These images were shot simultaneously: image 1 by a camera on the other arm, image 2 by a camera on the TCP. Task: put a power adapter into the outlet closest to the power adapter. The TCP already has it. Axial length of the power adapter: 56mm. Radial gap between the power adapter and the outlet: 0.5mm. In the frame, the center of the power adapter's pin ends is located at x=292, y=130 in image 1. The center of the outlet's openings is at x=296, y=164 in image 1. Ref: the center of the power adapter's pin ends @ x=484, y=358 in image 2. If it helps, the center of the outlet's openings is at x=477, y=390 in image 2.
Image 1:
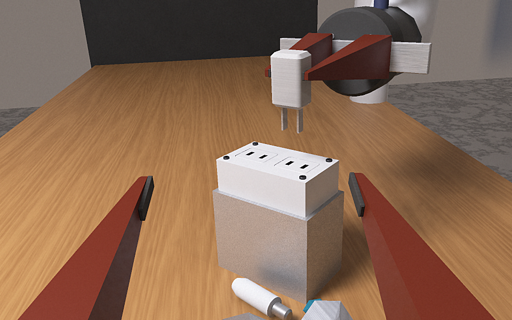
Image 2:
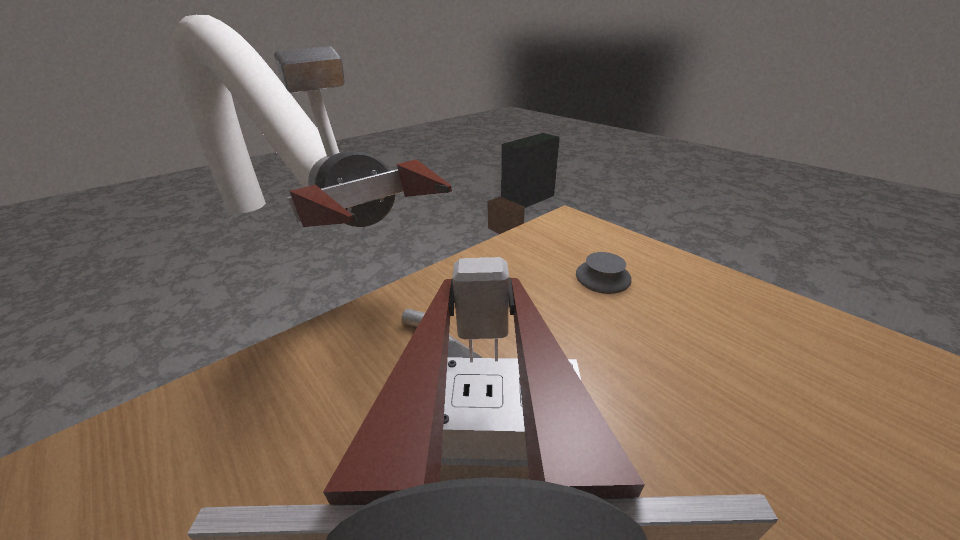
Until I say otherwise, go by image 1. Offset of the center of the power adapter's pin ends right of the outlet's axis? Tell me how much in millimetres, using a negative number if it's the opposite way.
-3.2
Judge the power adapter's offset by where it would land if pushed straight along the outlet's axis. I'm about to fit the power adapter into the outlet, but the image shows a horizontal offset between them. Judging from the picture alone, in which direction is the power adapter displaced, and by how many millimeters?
Left, 3.2 mm.
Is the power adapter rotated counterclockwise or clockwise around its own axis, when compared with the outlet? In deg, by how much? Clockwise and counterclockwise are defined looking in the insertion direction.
3° counterclockwise
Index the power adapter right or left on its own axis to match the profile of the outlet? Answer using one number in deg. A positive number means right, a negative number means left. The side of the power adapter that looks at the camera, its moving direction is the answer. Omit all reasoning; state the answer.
-3
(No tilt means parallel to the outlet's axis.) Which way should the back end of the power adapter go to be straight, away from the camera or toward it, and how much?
Away from the camera, 3 degrees.
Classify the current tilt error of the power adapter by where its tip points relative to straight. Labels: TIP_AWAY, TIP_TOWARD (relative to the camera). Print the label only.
TIP_AWAY
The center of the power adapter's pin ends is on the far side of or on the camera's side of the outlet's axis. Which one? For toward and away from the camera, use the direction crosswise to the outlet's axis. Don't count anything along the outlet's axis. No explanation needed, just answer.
Far side
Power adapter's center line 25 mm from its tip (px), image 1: x=291, y=96
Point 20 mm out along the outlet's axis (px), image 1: x=296, y=139
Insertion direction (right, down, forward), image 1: [0.04, 0.92, 0.38]
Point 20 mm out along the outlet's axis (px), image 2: x=477, y=365
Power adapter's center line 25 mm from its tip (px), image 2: x=482, y=320
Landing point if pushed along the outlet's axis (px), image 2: x=484, y=390
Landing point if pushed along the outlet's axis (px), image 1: x=292, y=163
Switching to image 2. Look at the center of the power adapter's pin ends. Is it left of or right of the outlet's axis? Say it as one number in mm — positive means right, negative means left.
3.8
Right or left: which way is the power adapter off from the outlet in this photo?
It's off to the right.
